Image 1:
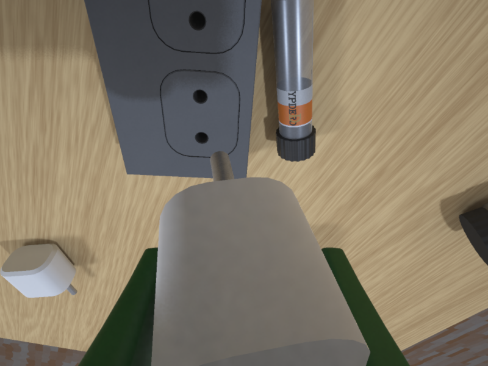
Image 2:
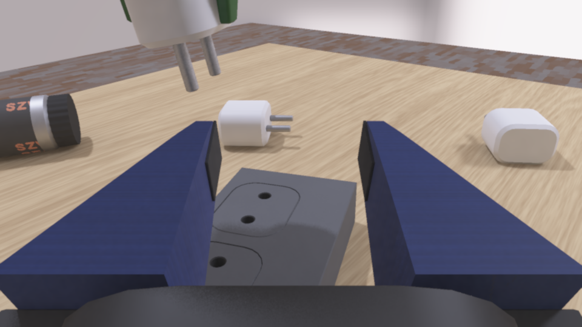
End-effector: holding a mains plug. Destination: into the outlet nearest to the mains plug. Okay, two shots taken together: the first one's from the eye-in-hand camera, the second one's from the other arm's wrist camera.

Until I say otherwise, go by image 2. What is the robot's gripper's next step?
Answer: Swing the mains plug's back end 9.7° right and 3.6° to the near side, pivoting on its leading end. Twist it 3.5° clockwise, as seen from its back end. Shift the mains plug 1.51 cm right and 0.36 cm to the far side. Then guide it straight in.
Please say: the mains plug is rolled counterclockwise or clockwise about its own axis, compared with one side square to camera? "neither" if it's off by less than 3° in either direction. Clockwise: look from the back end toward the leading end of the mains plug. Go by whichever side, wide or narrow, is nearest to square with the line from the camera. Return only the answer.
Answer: Clockwise
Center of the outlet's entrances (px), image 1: [201, 118]
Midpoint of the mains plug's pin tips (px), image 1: [221, 189]
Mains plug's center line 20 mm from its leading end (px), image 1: [233, 253]
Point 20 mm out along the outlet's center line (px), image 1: [194, 143]
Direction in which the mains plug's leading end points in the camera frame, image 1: [-0.18, -0.62, 0.76]
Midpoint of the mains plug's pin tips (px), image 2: [205, 82]
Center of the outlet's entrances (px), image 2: [256, 207]
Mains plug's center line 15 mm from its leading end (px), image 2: [192, 39]
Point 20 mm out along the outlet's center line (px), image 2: [253, 165]
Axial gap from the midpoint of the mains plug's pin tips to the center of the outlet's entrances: 5.63 cm
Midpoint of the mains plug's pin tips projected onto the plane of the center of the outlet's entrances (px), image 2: [221, 215]
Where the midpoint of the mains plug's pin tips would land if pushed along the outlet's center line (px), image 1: [229, 97]
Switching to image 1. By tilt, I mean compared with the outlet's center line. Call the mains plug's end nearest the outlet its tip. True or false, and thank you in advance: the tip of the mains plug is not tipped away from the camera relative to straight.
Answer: False
